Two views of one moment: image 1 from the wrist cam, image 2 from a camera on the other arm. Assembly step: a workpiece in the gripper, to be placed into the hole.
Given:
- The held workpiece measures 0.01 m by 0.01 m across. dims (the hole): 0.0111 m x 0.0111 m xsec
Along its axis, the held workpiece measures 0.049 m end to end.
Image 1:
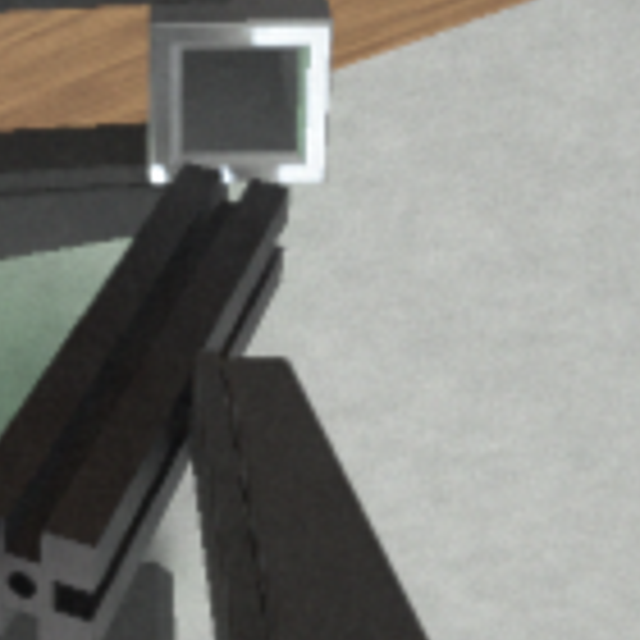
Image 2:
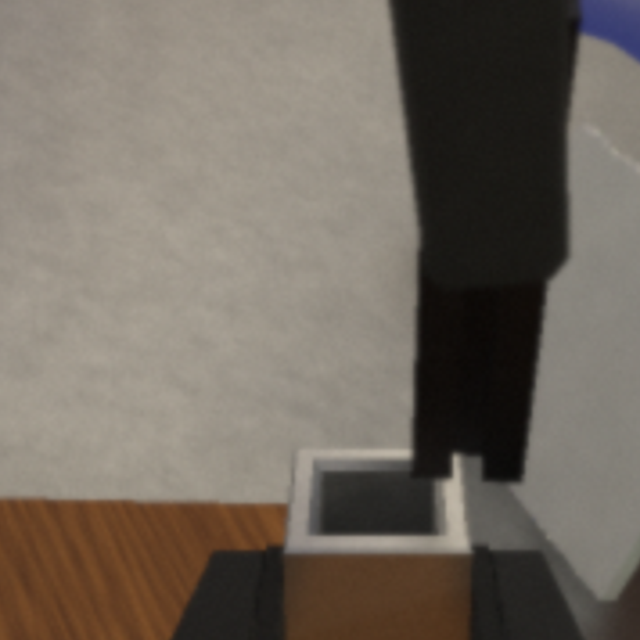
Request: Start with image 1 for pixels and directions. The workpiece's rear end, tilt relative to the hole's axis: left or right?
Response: left
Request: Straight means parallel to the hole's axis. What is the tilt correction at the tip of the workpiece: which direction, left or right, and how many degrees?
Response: Left, 19.3°
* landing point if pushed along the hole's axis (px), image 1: (229, 183)
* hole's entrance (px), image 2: (377, 495)
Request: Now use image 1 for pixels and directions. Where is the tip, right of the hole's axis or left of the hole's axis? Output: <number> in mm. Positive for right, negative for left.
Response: -1.8
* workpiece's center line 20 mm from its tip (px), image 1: (162, 342)
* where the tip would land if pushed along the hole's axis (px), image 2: (465, 500)
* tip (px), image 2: (467, 436)
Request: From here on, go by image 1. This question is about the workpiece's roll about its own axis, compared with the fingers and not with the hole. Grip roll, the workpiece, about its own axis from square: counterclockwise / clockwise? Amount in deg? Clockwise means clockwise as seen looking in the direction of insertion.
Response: 3.5° clockwise
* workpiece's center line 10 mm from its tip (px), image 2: (472, 363)
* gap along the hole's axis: 7.0 mm
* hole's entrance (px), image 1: (239, 105)
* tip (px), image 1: (233, 221)
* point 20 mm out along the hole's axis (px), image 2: (377, 305)
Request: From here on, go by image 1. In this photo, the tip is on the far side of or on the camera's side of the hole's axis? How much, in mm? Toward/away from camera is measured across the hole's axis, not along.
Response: 8.1 mm to the far side
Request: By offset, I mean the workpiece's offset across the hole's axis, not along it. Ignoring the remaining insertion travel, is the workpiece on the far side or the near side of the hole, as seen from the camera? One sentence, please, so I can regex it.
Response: It is on the far side.
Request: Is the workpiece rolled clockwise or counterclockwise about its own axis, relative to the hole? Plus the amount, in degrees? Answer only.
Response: 3.6° clockwise
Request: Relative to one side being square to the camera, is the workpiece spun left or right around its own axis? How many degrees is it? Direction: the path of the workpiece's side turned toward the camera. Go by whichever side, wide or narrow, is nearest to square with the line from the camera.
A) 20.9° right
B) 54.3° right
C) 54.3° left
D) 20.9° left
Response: D
